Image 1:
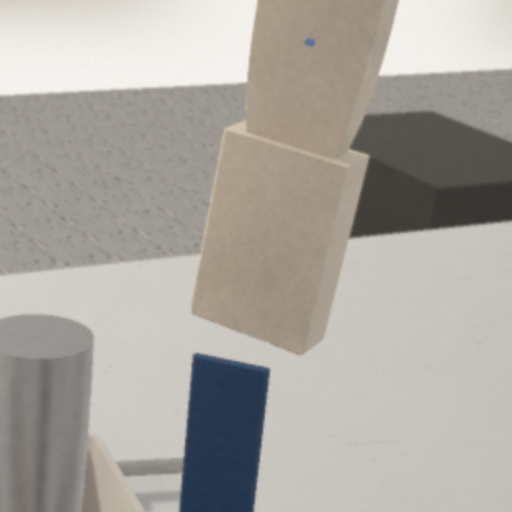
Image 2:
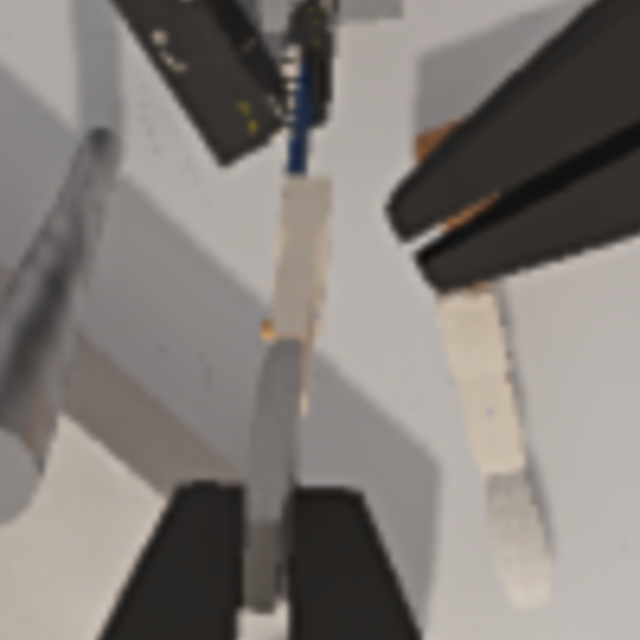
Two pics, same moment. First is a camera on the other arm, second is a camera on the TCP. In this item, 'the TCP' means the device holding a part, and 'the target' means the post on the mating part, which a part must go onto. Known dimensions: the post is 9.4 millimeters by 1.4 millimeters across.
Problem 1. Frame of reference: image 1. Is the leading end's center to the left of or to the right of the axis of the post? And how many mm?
2.4 mm right

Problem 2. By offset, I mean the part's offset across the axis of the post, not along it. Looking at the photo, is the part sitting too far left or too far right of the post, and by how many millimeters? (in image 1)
Too far right, 2.4 mm

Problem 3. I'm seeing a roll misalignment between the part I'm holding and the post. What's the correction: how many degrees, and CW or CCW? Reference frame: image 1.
10° CCW

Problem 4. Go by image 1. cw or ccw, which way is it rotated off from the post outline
cw
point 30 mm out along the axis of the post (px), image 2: (278, 334)
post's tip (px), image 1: (231, 362)

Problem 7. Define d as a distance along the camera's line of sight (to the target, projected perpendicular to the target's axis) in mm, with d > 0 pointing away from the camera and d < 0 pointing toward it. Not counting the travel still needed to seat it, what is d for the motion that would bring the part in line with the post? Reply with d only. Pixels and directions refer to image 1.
3.6

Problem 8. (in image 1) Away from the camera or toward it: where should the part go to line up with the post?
Away from it
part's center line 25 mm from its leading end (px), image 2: (297, 293)
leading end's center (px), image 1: (255, 326)
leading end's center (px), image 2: (306, 226)
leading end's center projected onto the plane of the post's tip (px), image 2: (308, 208)
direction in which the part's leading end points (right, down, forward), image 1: [-0.13, 0.88, 0.46]
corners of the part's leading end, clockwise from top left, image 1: (187, 313), (213, 298), (324, 340), (301, 357)
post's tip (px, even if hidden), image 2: (290, 231)
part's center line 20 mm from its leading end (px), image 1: (293, 155)
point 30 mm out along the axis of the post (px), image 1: (257, 105)

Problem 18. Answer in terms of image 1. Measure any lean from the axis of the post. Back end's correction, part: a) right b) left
b
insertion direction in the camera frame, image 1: [-0.04, 0.90, 0.43]
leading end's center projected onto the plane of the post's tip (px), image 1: (250, 377)

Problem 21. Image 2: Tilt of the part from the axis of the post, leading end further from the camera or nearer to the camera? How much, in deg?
6° further

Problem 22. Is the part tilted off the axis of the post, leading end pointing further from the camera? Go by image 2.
yes
